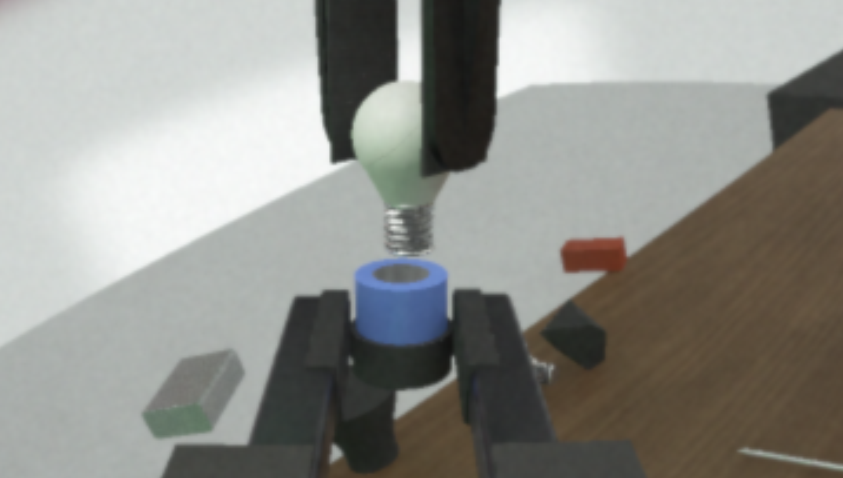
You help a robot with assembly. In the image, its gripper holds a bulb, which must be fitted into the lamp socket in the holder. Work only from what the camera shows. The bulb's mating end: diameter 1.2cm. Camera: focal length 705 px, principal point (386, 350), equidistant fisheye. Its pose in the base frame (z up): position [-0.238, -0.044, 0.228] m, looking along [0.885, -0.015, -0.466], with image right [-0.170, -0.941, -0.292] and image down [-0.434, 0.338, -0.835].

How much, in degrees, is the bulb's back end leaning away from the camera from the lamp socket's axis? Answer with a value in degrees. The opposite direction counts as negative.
0
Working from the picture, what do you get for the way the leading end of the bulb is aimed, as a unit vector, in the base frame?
[0.00, 0.28, -0.96]
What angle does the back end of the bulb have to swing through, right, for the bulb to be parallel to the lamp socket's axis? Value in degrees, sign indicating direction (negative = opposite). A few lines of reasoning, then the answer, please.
Leading end at (409, 249)
30 mm back along its center line: (408, 120)
If it were straight, that would be at (408, 120)
The difference has a component of 0.0 px right
At about 4.56 px/mm, that's 0.0 / 4.56 = 0.0 mm
Its back end leans asin(0.0 / 30) = 0° that way
Final answer: 0
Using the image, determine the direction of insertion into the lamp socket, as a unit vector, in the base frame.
[0.00, 0.28, -0.96]
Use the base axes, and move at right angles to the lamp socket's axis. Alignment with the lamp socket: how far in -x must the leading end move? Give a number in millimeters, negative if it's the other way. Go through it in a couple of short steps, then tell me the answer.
Move right ≈ -2.0 mm, along [-0.19, -0.94, -0.27]
Move away from the camera ≈ -3.0 mm, along [0.98, -0.18, -0.05]
x: -2.0 × -0.19 + -3.0 × 0.98 = -2.6 mm
Final answer: 2.6
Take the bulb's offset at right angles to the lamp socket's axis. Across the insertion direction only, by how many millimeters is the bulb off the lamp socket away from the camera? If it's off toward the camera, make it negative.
+3.0 mm
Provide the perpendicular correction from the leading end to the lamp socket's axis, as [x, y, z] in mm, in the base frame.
[-2.5, 2.4, 0.7]
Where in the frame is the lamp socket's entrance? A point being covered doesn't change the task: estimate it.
(401, 273)
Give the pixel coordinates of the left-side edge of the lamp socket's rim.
(372, 273)
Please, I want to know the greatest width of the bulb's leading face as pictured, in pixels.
49
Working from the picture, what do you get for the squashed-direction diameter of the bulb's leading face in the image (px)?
15
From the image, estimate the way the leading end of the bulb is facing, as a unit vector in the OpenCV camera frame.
[0.02, 0.90, 0.44]
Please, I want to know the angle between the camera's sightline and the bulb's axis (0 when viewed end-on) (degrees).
72
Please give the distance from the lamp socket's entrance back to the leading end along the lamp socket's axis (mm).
4.9
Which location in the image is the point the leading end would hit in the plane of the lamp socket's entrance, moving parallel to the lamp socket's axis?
(409, 269)
